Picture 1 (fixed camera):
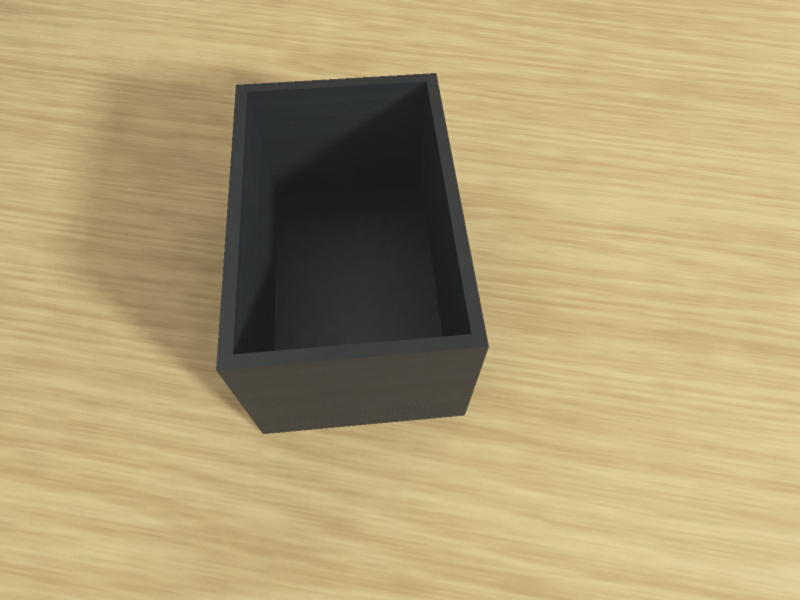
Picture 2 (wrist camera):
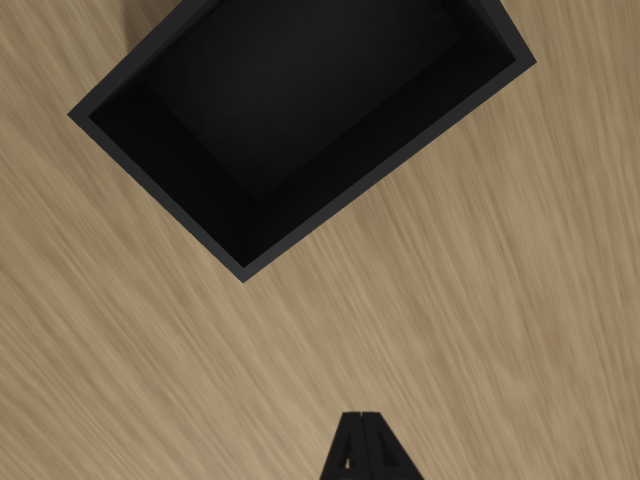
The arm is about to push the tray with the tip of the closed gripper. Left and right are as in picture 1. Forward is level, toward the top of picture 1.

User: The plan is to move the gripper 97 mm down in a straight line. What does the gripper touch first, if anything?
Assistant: The tray
